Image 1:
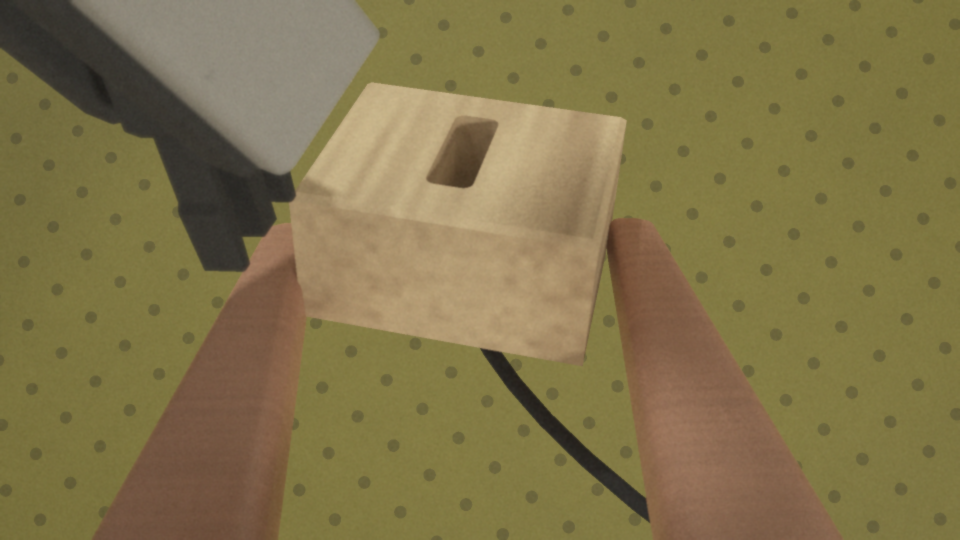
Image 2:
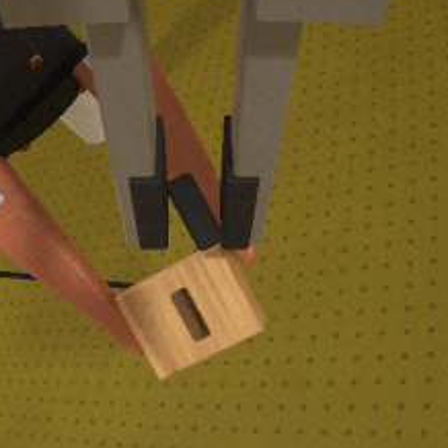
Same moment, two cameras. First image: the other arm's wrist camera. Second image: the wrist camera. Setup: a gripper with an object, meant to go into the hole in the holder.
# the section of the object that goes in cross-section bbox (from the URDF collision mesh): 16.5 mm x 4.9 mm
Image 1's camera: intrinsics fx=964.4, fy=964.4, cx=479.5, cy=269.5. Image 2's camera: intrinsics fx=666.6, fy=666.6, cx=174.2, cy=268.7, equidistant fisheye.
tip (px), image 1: [252, 230]
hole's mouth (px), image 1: [463, 149]
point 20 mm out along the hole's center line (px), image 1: [467, 7]
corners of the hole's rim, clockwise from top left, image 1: [457, 114], [500, 120], [471, 189], [423, 182]
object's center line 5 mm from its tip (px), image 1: [239, 193]
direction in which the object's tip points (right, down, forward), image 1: [0.14, 0.80, 0.59]
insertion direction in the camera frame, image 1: [-0.03, 0.78, 0.63]
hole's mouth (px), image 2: [190, 314]
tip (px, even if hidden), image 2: [194, 212]
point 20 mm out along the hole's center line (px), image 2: [179, 330]
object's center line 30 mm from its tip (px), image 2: [194, 211]
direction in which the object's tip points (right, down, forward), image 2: [0.03, -0.08, 1.00]
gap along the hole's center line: 3.3 mm
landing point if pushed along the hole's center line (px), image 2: [196, 212]
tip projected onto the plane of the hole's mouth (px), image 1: [255, 254]
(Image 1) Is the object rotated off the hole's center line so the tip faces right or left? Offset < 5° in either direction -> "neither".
right
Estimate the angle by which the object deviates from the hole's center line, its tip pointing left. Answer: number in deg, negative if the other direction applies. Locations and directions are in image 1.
-10
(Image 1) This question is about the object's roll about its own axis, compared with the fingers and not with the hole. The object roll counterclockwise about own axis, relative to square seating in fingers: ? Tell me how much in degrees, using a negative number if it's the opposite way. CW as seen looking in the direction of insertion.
+28
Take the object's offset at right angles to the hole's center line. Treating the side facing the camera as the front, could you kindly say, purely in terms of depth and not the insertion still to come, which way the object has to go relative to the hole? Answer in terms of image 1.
Toward the back
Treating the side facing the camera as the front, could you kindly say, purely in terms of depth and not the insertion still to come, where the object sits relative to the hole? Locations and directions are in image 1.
In front of it
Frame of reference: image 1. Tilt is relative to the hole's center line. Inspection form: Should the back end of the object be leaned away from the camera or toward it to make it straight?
The back end should be leaned 3° toward the camera.
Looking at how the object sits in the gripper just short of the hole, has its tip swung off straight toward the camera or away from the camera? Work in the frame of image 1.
Its tip has swung 3° toward the camera.
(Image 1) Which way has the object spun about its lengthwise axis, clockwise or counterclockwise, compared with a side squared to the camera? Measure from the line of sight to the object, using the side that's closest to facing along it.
clockwise
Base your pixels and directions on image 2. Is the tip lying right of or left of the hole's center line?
right
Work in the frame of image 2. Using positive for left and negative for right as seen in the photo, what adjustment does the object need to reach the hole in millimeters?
+1.8 mm
